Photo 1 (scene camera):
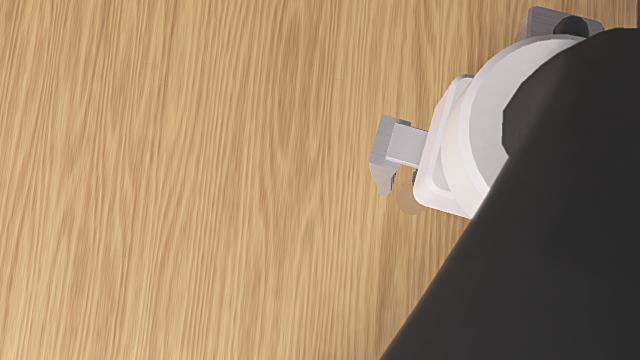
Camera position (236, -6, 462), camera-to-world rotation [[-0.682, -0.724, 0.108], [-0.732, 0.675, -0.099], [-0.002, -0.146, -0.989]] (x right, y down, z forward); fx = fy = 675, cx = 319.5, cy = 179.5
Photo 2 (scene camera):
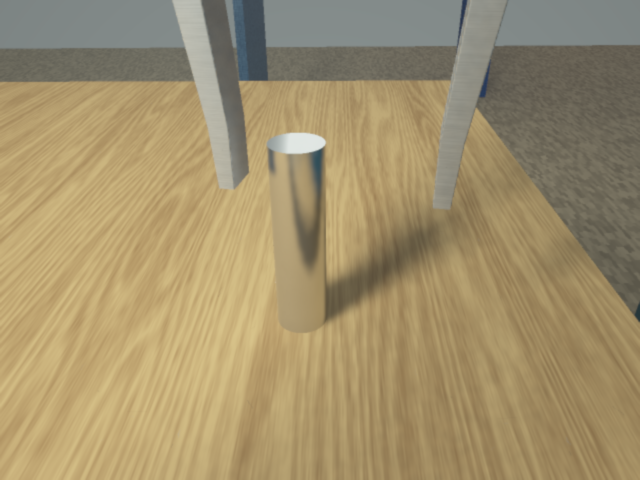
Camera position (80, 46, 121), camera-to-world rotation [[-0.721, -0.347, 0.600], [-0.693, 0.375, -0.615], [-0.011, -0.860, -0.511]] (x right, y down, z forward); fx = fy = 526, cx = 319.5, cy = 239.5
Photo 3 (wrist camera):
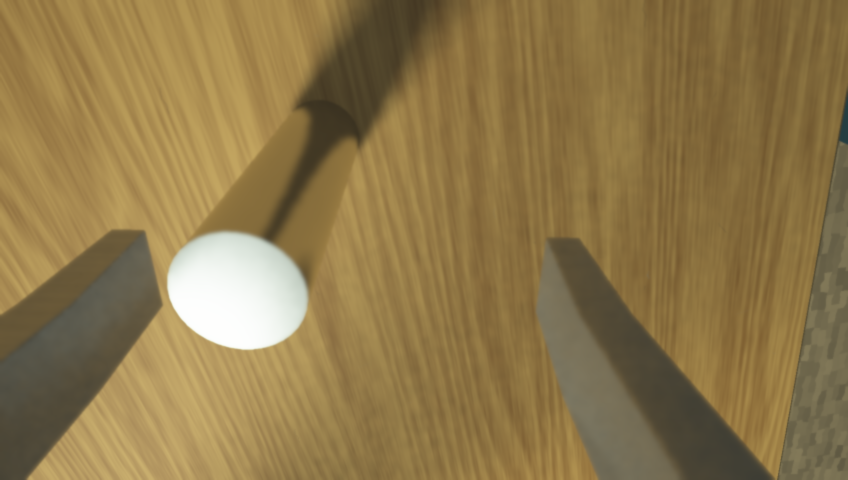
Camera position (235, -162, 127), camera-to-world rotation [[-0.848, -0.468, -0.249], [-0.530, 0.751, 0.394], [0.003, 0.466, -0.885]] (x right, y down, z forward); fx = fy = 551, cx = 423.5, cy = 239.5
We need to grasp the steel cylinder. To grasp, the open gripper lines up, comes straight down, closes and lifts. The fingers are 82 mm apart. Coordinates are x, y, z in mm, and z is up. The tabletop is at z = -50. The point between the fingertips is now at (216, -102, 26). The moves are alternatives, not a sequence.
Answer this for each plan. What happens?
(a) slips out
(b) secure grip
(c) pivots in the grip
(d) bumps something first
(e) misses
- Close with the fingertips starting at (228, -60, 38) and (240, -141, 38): b
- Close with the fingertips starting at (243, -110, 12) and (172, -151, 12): d
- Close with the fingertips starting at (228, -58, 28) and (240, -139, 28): b
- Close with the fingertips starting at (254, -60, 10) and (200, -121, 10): b
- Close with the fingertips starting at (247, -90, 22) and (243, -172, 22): d
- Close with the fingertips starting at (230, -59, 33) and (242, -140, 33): b
